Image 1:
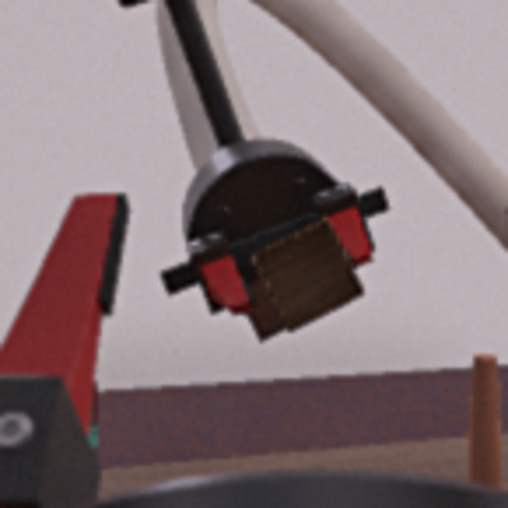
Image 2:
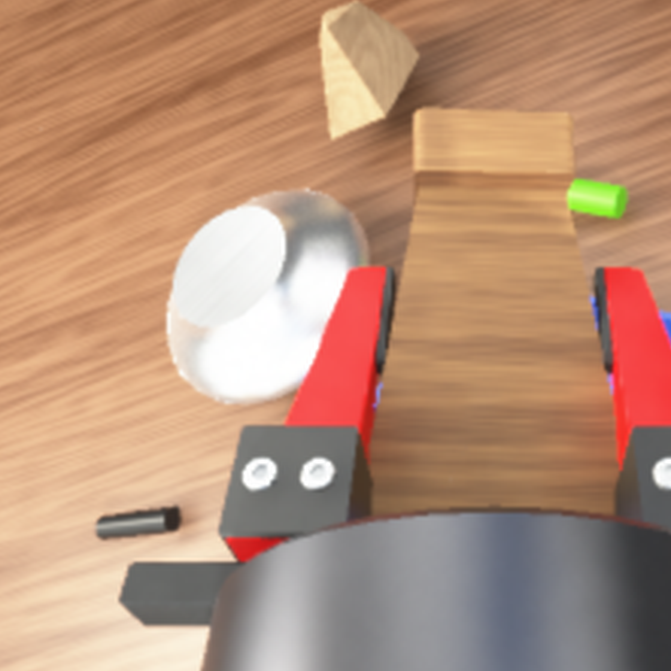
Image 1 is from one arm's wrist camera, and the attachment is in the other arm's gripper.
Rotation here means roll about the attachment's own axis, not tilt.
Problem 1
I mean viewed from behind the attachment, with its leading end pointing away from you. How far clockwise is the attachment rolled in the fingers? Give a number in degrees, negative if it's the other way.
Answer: +5
